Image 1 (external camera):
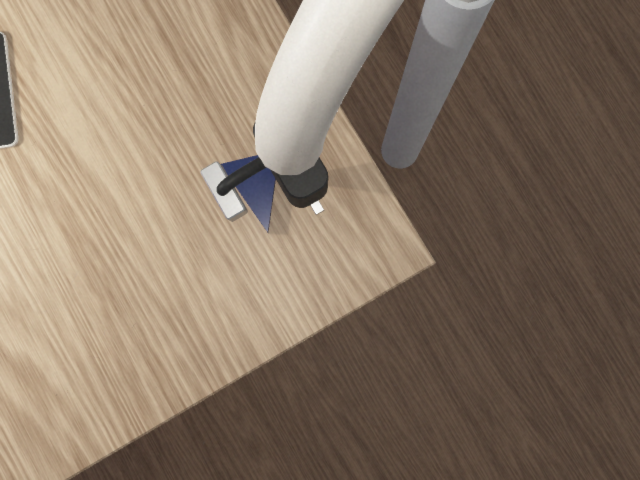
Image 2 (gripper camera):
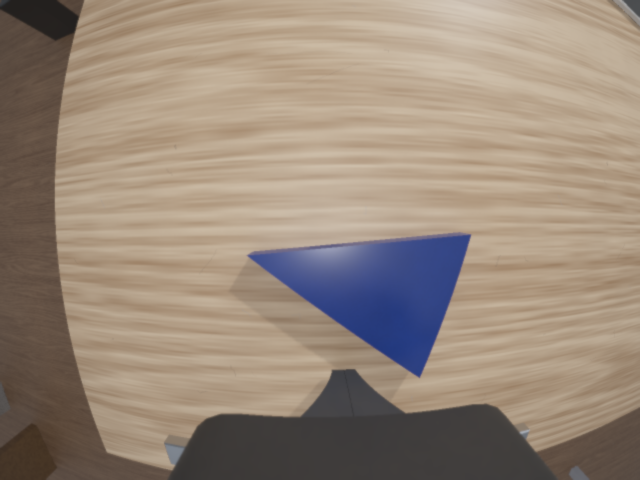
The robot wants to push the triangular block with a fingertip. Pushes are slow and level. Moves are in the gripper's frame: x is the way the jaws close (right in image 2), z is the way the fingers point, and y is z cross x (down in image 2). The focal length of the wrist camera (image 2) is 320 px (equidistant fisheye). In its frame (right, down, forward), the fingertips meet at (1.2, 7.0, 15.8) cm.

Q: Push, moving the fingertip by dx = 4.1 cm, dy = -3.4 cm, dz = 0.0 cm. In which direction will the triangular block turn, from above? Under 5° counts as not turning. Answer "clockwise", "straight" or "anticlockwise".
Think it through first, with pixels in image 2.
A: The push goes from (343, 372) to (423, 310).
In image 2, it goes mostly right.
The center of mass is at (382, 290).
The push's line passes below the center of mass.
Pushing right, below the center of mass, turns it counterclockwise.
Answer: anticlockwise
